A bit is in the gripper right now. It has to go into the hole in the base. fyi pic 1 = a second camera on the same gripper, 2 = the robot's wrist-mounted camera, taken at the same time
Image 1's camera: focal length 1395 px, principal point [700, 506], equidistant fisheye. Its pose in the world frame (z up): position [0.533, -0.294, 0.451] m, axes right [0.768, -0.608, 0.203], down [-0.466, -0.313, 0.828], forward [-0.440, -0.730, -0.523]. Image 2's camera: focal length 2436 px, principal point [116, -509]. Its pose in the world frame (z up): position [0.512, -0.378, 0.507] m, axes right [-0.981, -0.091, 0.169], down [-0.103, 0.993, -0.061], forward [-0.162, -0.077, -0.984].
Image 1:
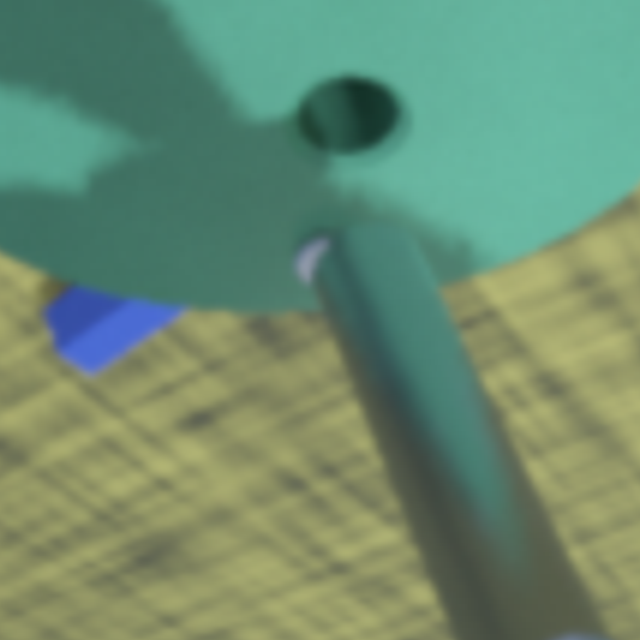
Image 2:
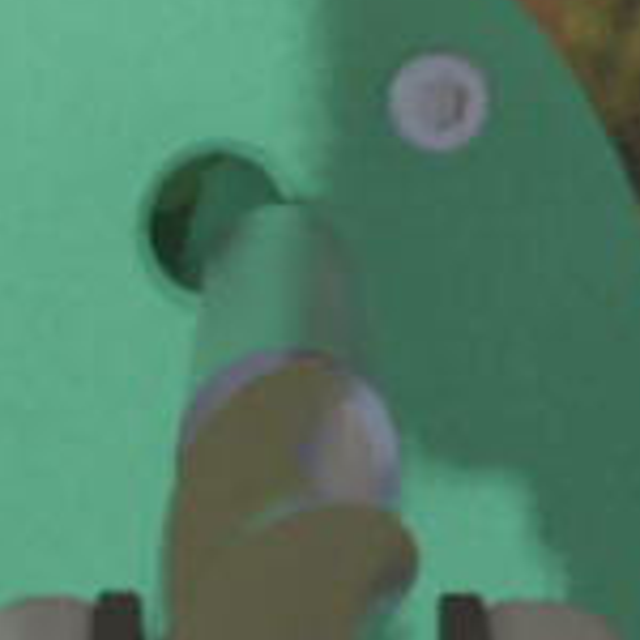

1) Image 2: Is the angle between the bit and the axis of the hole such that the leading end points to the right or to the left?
Right

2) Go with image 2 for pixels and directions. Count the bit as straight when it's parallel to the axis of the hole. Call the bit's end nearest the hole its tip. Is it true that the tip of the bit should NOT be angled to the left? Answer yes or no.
no

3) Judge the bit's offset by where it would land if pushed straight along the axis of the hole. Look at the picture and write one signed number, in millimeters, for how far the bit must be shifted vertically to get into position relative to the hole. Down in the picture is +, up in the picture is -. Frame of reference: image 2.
+1 mm

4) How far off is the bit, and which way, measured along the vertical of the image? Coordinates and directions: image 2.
1 mm toward the top

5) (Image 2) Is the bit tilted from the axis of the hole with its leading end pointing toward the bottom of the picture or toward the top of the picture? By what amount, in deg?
Down, 5°

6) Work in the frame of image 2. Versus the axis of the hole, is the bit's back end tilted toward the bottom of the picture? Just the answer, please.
No
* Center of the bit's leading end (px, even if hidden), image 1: [363, 262]
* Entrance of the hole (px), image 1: [348, 123]
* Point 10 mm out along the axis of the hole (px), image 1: [352, 207]
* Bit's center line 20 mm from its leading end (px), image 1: [443, 445]
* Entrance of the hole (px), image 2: [221, 228]
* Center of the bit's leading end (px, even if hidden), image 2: [282, 283]
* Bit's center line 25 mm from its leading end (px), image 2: [284, 381]
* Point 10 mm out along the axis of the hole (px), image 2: [259, 270]
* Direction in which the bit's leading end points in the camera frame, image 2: [0.06, 0.15, 0.99]
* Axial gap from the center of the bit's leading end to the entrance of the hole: 0.015 m
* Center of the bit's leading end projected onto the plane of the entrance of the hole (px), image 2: [221, 216]
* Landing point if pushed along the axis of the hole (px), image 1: [355, 127]
